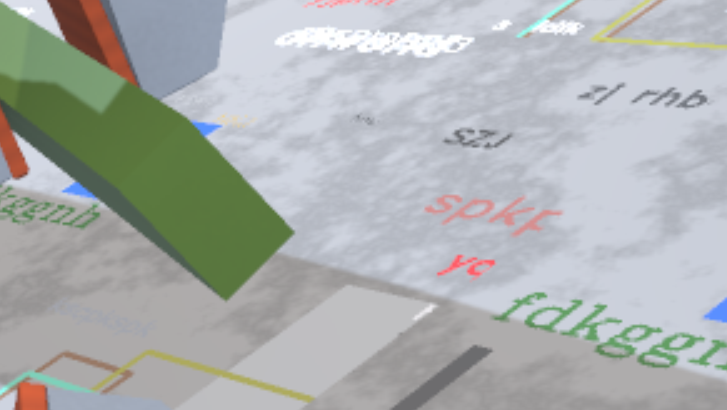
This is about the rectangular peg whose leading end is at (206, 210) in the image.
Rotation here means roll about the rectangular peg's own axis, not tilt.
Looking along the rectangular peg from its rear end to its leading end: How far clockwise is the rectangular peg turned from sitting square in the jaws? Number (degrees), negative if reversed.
+18
